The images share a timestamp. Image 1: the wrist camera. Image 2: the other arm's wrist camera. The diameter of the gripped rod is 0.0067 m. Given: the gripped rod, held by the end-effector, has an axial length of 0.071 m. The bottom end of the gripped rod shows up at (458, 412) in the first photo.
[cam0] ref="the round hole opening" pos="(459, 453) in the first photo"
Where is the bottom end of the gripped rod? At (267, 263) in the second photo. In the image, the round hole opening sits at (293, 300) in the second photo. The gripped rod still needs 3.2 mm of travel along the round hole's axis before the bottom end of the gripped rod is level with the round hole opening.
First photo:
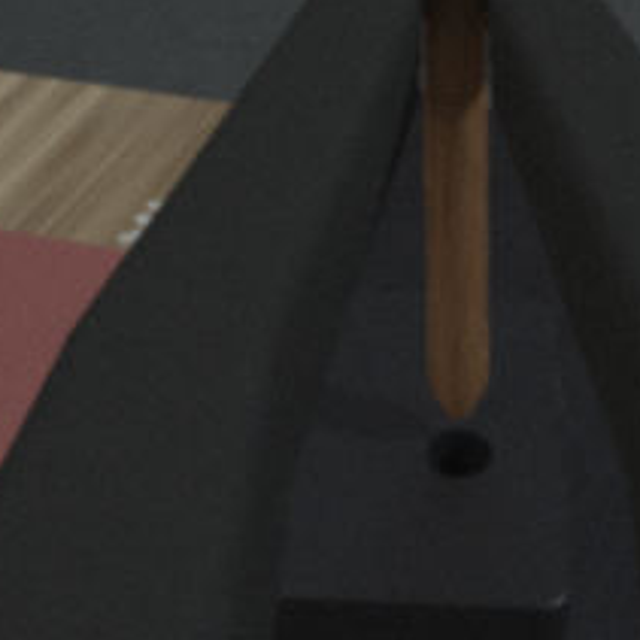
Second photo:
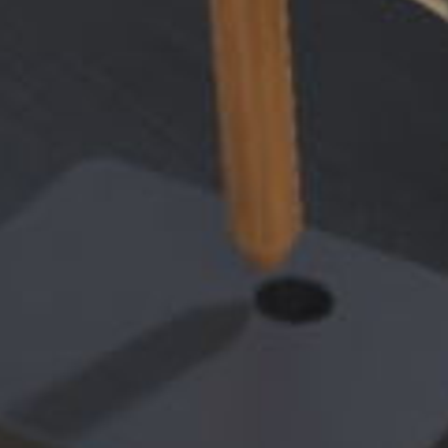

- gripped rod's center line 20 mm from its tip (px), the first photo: (456, 253)
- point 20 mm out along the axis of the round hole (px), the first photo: (465, 303)
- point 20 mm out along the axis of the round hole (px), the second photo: (303, 115)
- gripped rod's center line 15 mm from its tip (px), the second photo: (256, 124)
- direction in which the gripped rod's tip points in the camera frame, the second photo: [0.09, 0.90, 0.42]
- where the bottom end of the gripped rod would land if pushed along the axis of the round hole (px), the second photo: (266, 292)
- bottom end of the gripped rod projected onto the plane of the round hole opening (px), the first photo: (457, 435)
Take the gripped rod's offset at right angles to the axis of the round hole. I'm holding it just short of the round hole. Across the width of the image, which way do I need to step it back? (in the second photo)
To the right.
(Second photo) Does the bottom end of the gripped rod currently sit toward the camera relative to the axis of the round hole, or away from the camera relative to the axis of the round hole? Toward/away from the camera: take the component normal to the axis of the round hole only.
away
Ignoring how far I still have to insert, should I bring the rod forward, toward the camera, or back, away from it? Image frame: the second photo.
I should bring it forward.
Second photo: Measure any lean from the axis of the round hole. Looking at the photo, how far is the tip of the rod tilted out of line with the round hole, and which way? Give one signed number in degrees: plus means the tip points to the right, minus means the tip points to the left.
6°
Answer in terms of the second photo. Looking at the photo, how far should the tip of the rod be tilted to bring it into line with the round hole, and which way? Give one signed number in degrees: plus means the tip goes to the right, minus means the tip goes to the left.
-6°
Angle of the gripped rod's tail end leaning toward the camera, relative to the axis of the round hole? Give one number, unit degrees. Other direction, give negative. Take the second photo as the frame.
0
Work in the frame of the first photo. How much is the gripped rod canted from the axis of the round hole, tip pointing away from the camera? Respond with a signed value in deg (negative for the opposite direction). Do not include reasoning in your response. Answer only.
-5
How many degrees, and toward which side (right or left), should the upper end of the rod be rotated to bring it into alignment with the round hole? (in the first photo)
3° to the right
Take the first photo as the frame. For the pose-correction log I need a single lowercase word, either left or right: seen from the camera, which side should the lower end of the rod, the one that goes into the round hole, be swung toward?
left
